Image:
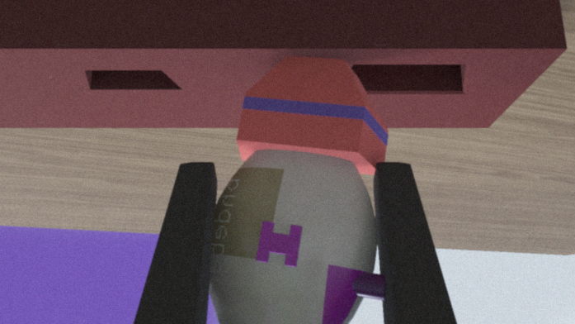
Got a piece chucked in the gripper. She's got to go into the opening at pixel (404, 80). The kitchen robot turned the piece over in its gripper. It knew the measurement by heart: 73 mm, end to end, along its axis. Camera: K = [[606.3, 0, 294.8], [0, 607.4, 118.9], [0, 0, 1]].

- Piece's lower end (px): (318, 65)
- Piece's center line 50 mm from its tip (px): (278, 313)
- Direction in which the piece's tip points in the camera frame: [0.16, -0.94, 0.30]
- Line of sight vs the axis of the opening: 68 degrees
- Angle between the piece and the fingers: 23 degrees
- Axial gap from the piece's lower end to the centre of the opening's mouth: 1.3 mm
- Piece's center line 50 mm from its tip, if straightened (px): (321, 316)
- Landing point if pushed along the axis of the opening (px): (318, 60)
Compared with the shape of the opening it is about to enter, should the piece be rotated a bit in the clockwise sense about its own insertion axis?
Yes
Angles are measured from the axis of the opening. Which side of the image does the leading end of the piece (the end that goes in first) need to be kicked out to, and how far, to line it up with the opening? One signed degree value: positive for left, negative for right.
9°
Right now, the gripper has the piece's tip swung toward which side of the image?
Right
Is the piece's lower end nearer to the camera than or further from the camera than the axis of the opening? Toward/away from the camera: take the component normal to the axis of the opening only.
Nearer
